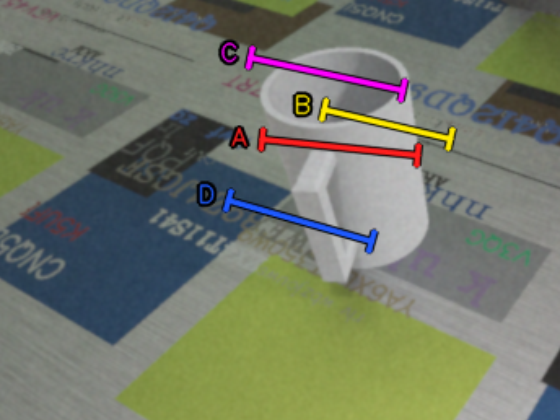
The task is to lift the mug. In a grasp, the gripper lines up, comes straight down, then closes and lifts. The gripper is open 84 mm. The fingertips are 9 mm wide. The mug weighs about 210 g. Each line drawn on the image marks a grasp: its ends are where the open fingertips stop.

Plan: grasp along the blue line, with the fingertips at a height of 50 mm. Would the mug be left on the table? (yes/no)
no
